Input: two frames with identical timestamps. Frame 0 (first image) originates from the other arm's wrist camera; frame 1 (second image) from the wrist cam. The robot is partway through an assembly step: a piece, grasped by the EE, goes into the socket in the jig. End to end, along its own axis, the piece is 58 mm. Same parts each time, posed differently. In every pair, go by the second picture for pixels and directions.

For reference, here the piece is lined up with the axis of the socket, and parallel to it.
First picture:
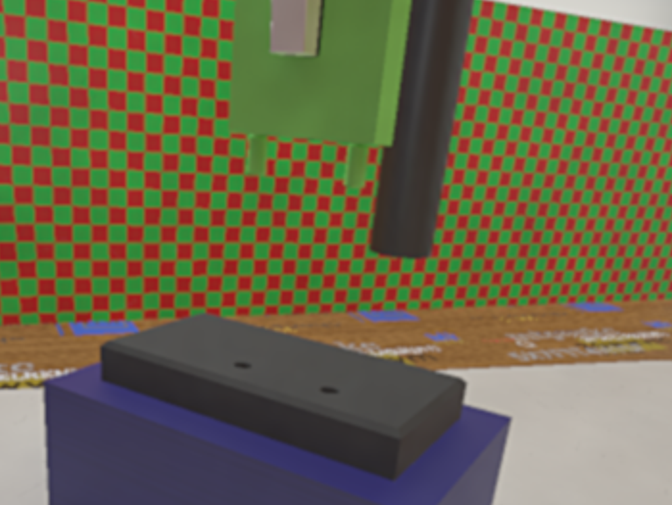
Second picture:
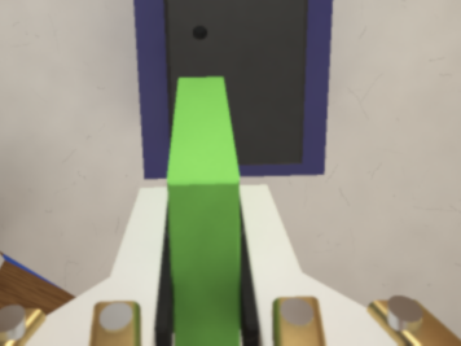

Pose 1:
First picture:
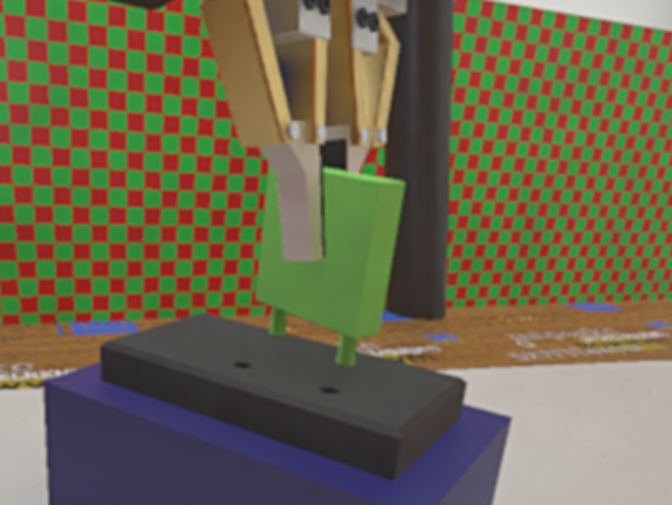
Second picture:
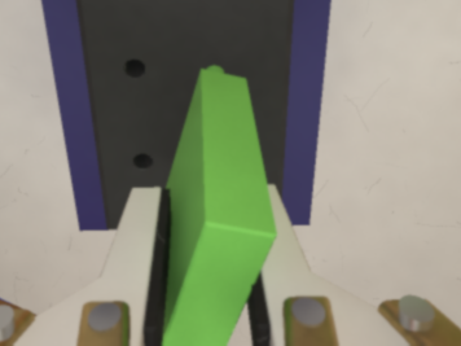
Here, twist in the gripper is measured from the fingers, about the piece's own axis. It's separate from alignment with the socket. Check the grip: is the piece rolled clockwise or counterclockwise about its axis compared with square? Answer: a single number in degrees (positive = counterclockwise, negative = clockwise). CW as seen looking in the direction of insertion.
-16
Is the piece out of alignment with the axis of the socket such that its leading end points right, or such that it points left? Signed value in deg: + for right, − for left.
0
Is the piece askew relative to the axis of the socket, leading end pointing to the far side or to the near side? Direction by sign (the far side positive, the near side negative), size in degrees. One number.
-2
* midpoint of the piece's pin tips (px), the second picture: (199, 121)
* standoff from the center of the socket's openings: 4.8 mm

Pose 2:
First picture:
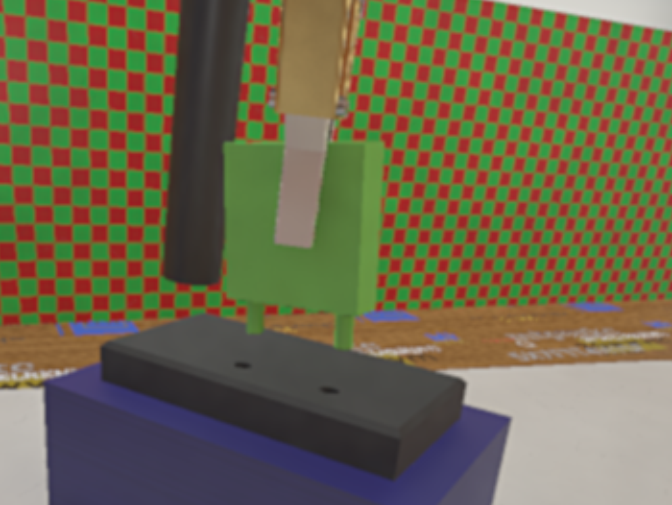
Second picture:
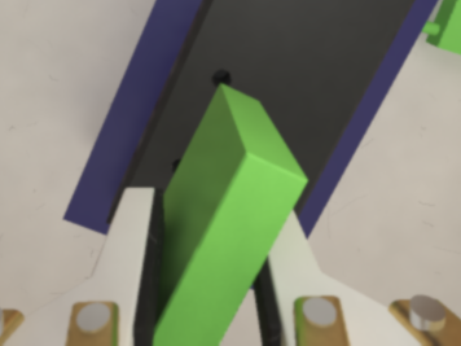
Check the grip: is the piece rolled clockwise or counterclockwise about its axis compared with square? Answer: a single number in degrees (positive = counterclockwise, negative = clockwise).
-28
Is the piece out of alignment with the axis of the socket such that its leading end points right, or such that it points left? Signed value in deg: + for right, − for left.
-2
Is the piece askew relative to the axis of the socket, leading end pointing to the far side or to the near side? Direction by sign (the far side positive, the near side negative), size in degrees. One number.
5
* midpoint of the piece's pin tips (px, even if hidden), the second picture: (198, 151)
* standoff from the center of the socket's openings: 12.8 mm
